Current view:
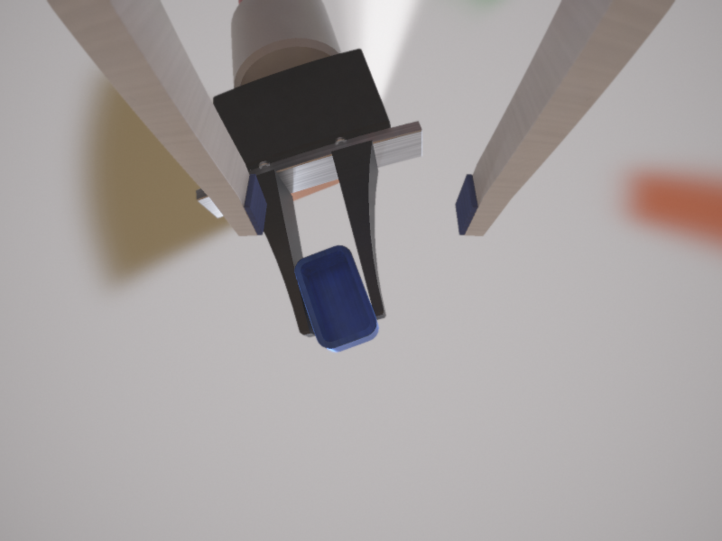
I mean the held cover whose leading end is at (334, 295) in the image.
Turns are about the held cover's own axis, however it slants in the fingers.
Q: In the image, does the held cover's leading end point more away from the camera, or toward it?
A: Toward
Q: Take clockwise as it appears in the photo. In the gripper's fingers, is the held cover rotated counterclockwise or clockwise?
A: Counterclockwise
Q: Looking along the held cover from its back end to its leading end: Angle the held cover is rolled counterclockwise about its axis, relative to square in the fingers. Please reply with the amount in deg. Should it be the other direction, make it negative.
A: -6
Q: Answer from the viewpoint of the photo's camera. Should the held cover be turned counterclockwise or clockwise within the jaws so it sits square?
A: Clockwise
